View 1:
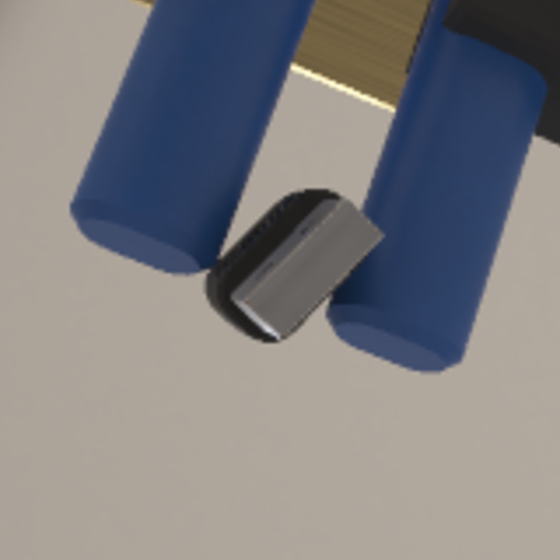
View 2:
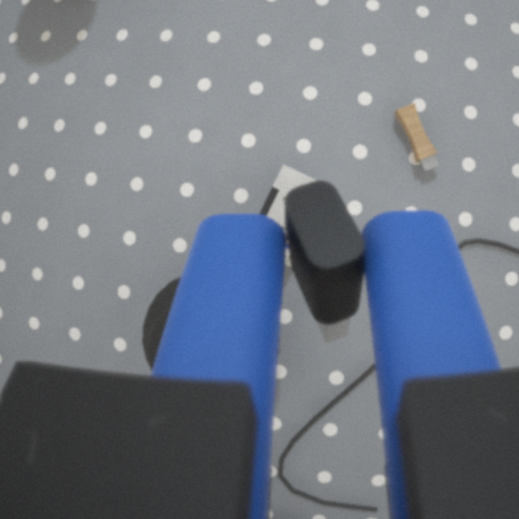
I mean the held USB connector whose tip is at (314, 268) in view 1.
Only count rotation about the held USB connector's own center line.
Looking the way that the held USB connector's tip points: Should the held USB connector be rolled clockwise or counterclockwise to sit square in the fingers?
Clockwise

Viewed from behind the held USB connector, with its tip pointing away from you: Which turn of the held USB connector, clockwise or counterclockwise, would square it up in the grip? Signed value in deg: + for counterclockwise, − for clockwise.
-22

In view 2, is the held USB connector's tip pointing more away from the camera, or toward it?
Away

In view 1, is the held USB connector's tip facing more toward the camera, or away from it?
Toward
